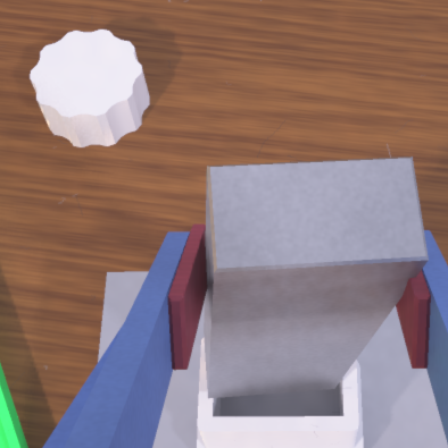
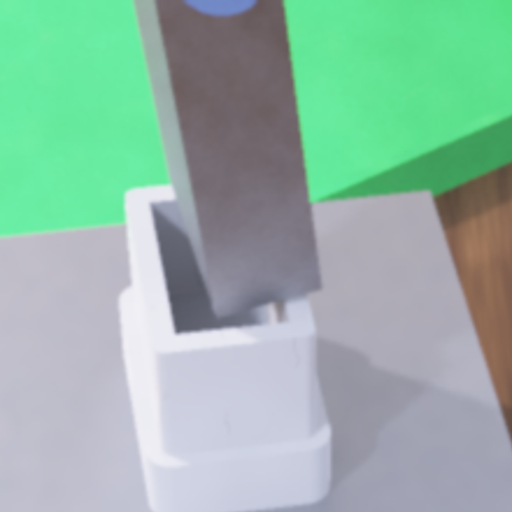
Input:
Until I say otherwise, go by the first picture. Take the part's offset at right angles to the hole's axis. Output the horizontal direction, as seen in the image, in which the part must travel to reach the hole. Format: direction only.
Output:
right

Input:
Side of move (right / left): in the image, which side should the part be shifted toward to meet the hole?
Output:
Right

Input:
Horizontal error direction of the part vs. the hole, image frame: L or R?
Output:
L

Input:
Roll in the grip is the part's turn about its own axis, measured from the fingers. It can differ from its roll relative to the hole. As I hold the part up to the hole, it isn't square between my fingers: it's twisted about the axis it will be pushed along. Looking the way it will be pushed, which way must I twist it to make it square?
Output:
Clockwise

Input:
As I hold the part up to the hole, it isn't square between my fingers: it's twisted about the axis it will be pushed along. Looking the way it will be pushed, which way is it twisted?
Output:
Counterclockwise

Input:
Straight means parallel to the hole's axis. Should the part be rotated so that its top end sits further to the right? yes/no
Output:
no

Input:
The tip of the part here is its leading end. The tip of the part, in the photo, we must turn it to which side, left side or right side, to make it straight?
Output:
right

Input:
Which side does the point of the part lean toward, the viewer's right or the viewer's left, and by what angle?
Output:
The viewer's left, 5.5°

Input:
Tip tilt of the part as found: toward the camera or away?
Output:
As found, the tip is tilted 6.9° away from the camera.

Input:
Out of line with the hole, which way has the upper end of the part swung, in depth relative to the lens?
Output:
Toward the lens

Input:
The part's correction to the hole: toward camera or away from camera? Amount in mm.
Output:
Toward camera, 4 mm.

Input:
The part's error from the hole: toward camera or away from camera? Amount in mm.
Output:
Away from camera, 4 mm.

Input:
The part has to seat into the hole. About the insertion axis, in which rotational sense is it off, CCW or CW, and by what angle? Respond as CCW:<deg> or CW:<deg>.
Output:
CCW:5.6

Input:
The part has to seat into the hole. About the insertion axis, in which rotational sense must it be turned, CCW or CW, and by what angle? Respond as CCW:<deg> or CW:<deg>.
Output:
CW:5.6

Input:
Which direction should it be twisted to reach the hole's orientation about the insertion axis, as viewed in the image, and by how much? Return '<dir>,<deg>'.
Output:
clockwise,5.6
